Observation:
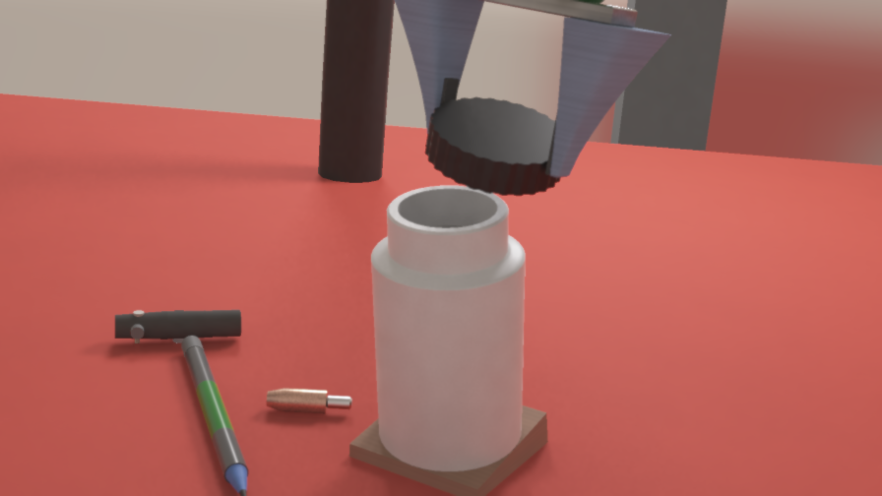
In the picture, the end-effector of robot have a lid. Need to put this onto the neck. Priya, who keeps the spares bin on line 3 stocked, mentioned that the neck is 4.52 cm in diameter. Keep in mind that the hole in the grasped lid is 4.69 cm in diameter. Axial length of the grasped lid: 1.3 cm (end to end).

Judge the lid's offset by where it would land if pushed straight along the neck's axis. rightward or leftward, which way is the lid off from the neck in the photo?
rightward
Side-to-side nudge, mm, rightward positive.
-17.0 mm
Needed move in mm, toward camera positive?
4.7 mm
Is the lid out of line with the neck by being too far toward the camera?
No
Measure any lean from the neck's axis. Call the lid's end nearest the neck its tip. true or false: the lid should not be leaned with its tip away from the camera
true
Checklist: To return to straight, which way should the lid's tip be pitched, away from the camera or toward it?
The tip should be pitched 7° toward the camera.
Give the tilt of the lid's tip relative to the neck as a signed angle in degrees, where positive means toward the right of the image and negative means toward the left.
-10°
